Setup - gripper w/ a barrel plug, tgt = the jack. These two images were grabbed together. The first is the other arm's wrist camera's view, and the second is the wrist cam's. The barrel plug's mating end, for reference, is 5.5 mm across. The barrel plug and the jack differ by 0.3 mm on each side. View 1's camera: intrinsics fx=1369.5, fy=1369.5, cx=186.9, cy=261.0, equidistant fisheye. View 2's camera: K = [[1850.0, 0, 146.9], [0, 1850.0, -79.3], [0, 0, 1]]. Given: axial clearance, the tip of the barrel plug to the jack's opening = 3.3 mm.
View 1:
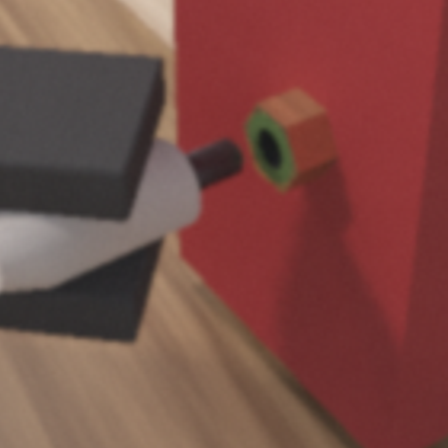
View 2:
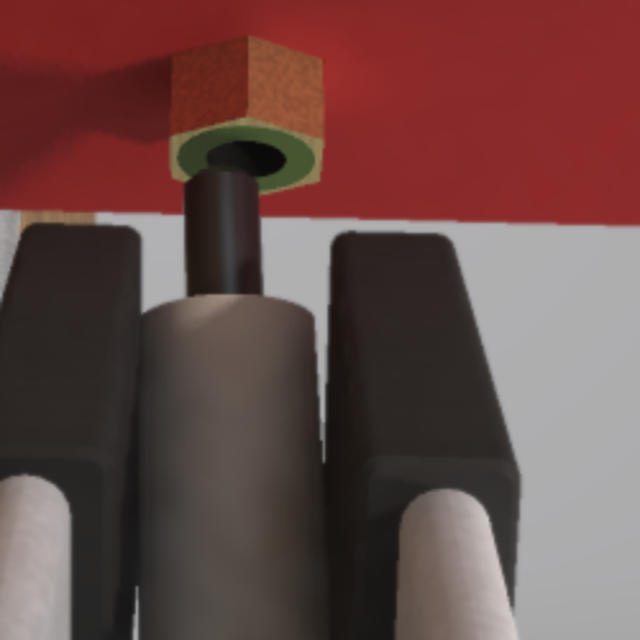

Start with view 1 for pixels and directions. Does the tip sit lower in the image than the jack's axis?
no
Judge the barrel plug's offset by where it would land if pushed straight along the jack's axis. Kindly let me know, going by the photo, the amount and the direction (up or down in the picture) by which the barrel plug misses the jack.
Up, 1.0 mm
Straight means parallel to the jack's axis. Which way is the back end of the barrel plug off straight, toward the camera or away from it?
Toward the camera, by 6°.
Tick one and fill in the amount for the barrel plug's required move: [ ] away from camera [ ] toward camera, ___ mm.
Toward camera, 3.9 mm
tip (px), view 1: [235, 154]
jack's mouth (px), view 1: [270, 148]
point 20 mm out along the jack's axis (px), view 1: [145, 198]
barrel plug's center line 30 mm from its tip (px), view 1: [53, 232]
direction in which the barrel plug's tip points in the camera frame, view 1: [0.80, -0.37, 0.48]
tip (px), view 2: [220, 176]
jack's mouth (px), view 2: [245, 159]
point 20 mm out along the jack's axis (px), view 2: [242, 418]
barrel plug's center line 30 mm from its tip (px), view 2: [235, 610]
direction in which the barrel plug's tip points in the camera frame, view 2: [-0.01, -0.86, 0.51]
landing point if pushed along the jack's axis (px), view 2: [221, 135]
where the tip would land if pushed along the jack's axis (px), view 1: [255, 146]
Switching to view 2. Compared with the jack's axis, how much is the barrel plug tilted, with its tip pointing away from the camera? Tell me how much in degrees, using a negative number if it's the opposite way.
-5
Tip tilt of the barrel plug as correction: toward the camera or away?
As correction, the tip should be tilted 5° away from the camera.
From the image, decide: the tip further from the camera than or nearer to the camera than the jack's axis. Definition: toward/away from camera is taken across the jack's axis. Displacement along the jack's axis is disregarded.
nearer
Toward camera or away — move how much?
3.6 mm away from the camera.
